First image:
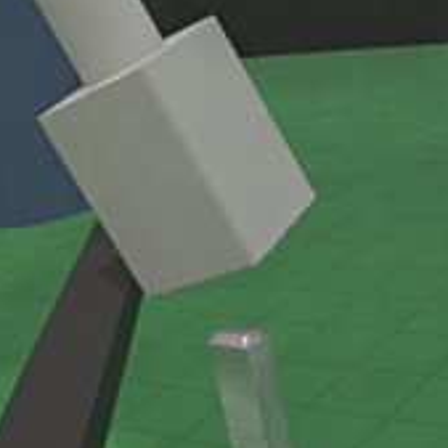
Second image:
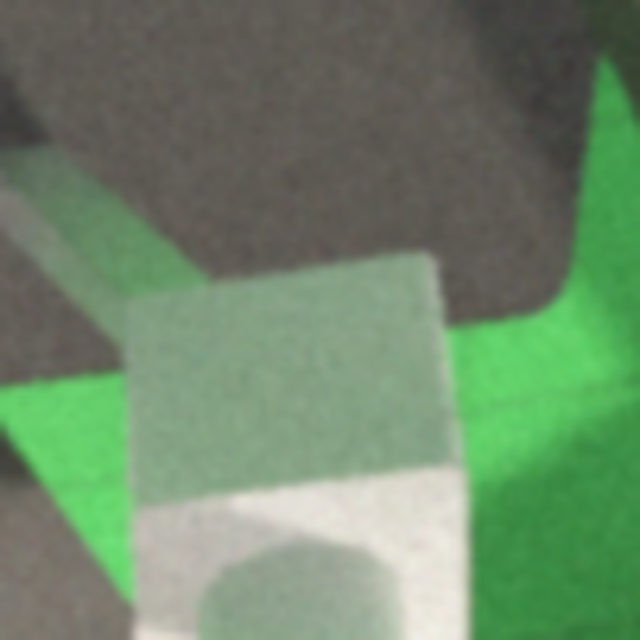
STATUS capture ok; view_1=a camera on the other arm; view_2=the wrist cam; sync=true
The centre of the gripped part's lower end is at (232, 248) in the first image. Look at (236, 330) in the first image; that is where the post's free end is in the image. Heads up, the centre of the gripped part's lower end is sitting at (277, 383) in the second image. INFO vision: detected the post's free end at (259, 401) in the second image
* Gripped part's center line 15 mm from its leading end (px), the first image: (163, 132)
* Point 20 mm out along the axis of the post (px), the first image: (200, 154)
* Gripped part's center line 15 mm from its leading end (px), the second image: (290, 521)
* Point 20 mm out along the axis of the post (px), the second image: (375, 510)
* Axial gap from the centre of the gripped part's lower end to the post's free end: 8.1 mm
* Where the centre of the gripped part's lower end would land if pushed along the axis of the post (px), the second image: (233, 343)
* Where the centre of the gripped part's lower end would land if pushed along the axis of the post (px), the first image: (246, 314)
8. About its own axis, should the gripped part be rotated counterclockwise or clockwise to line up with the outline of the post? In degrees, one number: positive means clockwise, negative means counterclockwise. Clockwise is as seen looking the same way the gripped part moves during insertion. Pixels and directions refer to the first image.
8
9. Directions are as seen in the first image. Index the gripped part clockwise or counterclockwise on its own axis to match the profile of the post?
Clockwise
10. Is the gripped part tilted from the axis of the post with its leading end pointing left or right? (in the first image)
Right
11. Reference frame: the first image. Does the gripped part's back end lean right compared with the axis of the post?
No
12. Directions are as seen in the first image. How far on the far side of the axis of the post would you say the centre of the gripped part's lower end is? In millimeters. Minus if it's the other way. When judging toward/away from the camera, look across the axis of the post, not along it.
4.2
